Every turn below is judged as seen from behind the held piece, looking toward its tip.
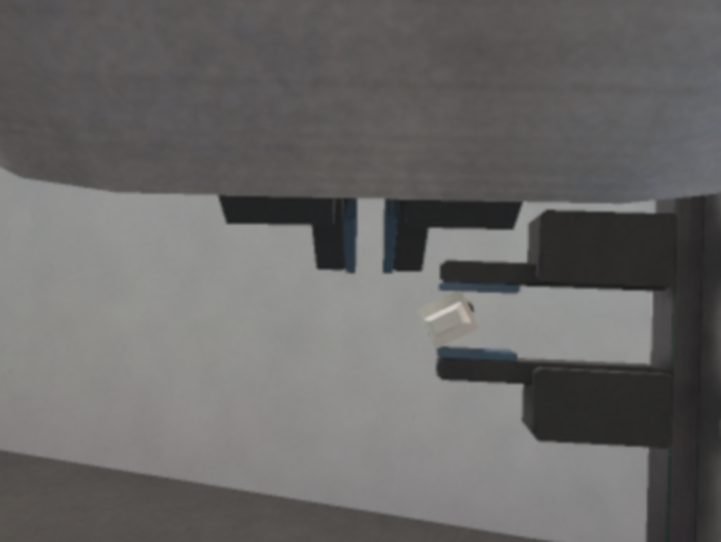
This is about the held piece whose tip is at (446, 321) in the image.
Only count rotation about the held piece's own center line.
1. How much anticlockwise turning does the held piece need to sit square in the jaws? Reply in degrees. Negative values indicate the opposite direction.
+28
